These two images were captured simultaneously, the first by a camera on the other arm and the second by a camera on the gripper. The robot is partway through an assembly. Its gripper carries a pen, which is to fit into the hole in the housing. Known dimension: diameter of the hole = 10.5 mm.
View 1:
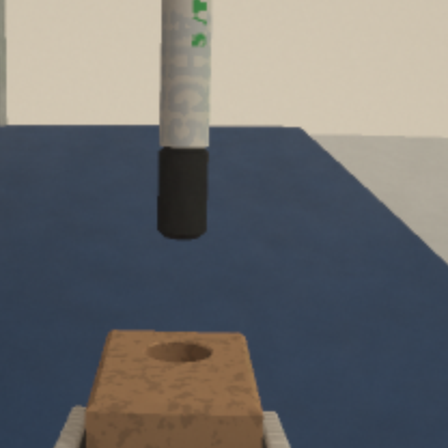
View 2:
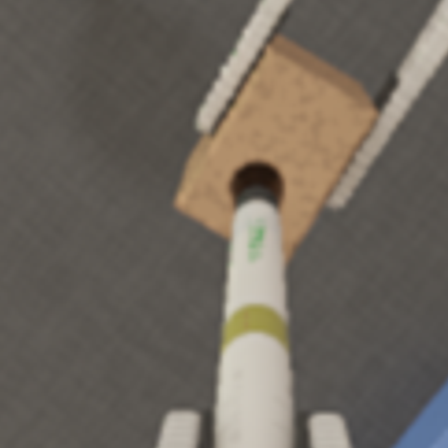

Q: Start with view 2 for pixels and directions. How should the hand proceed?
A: It's lined up and straight, so guide it straight in.
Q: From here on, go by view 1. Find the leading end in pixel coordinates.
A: [181, 236]
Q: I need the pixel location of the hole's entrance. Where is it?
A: [178, 350]
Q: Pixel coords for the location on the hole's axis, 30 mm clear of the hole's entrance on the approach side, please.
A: [183, 163]
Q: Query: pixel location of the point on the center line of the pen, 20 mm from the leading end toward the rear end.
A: [184, 106]
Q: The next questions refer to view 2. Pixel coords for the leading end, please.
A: [257, 207]
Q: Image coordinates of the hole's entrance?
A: [257, 188]
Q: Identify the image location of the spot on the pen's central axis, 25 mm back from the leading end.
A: [257, 238]
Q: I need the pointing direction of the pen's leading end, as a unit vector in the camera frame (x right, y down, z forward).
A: [0.00, -0.10, 0.99]
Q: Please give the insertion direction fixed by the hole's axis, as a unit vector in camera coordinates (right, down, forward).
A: [0.00, -0.10, 0.99]
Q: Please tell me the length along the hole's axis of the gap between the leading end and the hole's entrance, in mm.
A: 18.7
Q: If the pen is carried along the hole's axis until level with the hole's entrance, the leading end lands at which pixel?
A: [257, 188]
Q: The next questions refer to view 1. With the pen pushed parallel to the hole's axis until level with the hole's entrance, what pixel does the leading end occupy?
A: [178, 350]
